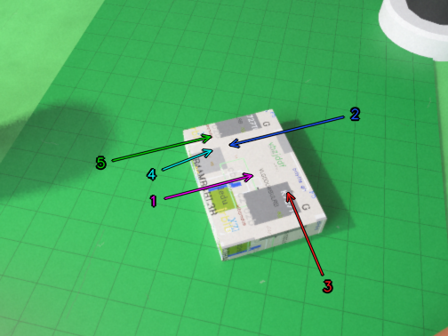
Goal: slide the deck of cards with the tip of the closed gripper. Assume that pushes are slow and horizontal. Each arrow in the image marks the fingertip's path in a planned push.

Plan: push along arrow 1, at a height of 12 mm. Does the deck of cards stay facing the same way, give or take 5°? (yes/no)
yes
